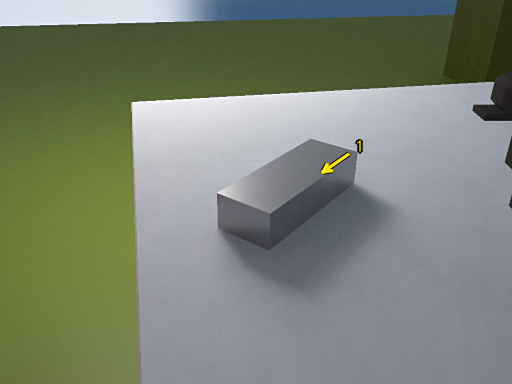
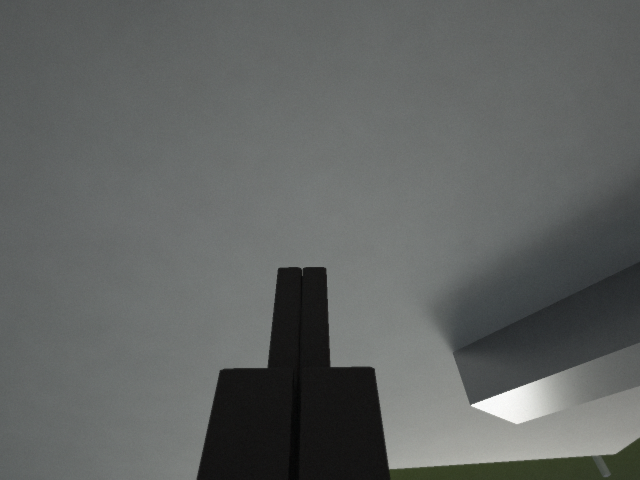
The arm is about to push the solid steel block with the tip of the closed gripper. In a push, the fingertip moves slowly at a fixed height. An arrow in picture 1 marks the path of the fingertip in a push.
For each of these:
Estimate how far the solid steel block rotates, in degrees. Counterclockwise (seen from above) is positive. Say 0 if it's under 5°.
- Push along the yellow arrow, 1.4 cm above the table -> 0
